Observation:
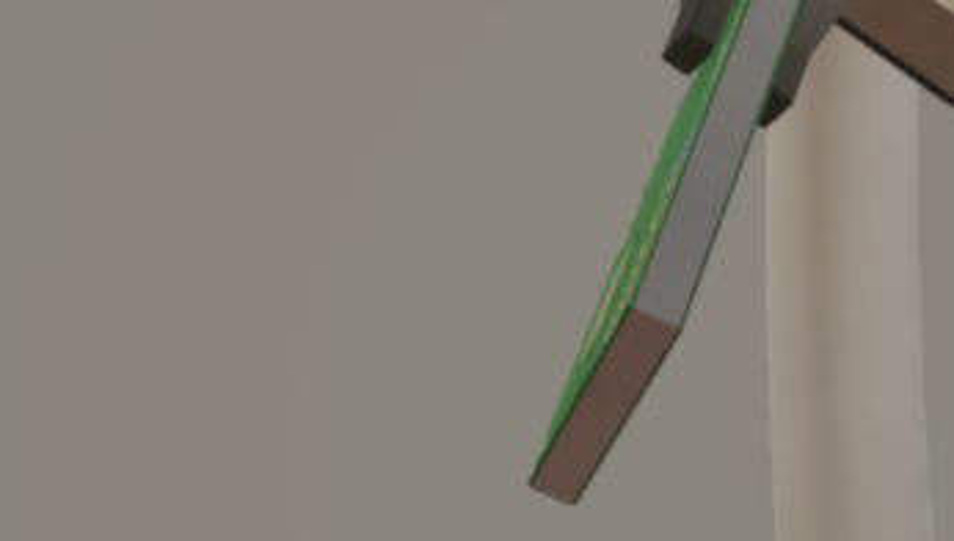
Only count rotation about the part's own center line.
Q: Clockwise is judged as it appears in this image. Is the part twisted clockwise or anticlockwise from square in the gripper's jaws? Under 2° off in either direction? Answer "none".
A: anticlockwise
